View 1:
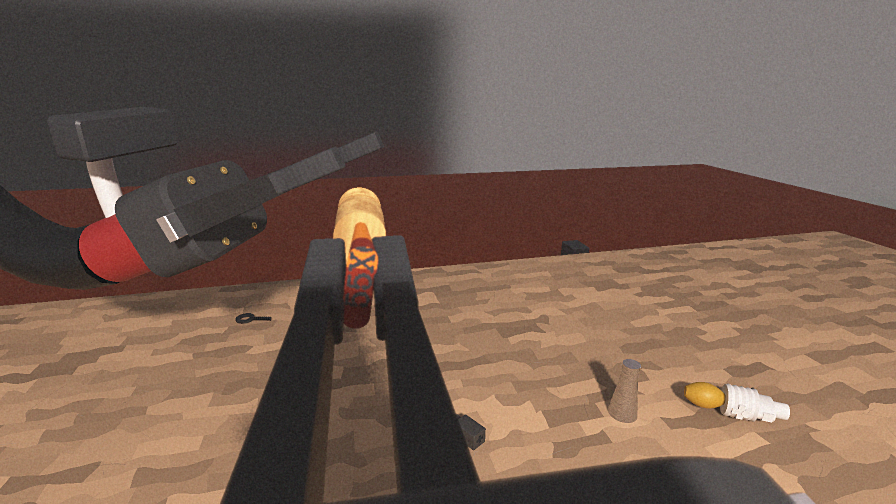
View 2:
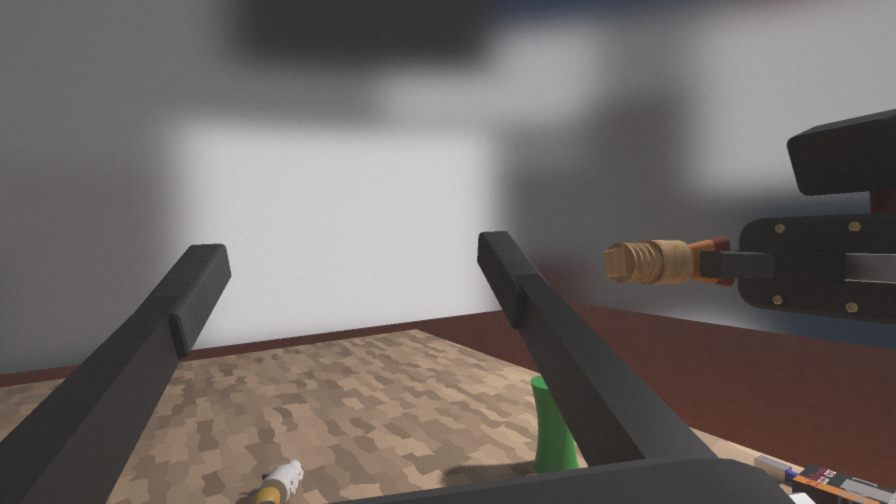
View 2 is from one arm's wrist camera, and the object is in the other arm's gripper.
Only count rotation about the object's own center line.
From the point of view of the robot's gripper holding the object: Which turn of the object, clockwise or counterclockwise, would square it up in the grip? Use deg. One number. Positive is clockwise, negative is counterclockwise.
-9.3
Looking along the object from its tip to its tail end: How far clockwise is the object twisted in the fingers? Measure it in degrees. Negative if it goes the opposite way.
-9.3
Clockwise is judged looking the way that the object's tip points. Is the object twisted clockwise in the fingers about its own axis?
yes
